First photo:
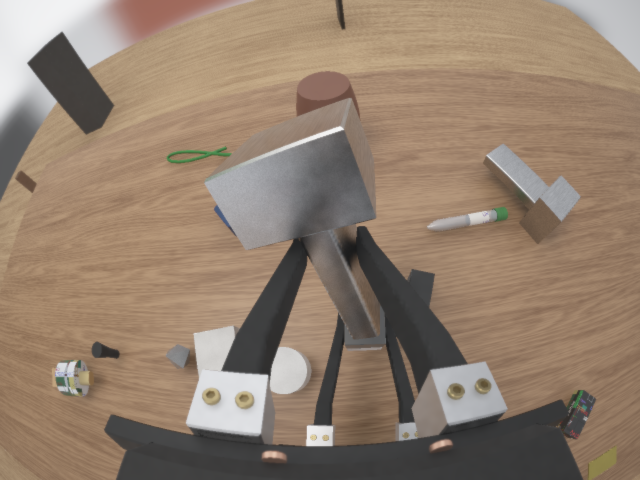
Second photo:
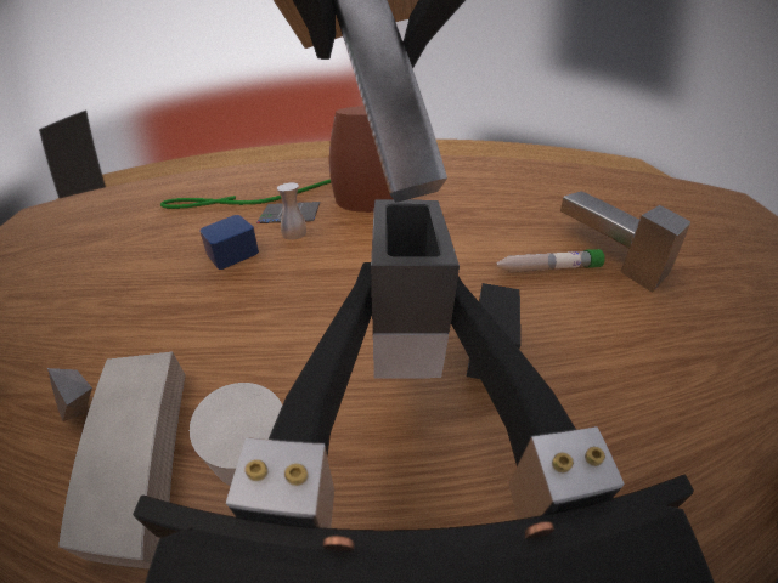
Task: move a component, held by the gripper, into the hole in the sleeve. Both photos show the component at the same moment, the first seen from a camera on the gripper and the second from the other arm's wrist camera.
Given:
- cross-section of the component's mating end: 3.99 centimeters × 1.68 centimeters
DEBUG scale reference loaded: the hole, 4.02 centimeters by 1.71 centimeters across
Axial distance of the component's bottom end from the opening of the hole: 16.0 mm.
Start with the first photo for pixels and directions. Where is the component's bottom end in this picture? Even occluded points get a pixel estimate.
[367, 311]
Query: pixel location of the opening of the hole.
[364, 307]
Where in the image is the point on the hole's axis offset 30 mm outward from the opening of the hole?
[364, 296]
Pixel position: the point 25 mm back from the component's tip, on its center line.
[355, 284]
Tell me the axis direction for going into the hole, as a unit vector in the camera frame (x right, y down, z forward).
[0.14, 0.45, 0.88]
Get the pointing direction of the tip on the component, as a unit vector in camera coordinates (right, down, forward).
[0.38, 0.78, 0.50]
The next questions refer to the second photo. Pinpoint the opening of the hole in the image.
[410, 226]
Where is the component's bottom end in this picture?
[417, 192]
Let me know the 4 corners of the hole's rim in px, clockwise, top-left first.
[386, 204], [428, 204], [441, 256], [387, 255]
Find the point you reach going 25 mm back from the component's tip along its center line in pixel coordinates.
[396, 121]
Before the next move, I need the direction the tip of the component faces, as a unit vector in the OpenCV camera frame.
[0.27, 0.95, 0.13]
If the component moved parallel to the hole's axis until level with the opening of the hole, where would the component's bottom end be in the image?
[415, 234]
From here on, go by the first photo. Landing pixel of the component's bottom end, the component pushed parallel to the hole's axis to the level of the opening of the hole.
[366, 316]
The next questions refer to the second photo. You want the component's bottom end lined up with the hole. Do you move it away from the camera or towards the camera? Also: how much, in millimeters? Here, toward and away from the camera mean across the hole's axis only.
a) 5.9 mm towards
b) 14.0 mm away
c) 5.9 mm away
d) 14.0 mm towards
c
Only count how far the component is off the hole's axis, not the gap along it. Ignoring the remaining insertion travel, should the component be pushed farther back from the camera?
Yes.
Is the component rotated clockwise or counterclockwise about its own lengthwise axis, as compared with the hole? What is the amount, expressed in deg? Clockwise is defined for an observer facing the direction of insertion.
1° clockwise
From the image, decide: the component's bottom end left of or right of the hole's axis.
Right
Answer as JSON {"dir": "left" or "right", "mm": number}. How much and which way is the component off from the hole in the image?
{"dir": "right", "mm": 1.9}
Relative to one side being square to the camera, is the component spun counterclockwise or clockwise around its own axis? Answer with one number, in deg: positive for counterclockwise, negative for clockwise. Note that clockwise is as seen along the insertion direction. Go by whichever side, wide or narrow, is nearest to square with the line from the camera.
+2
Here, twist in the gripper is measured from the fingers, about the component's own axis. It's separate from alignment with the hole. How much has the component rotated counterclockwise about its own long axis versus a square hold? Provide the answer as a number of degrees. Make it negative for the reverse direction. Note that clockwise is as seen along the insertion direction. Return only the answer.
-10
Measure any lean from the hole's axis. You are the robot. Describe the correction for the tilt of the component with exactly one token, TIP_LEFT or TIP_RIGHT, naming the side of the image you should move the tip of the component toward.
TIP_LEFT
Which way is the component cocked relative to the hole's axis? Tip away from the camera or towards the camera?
Towards
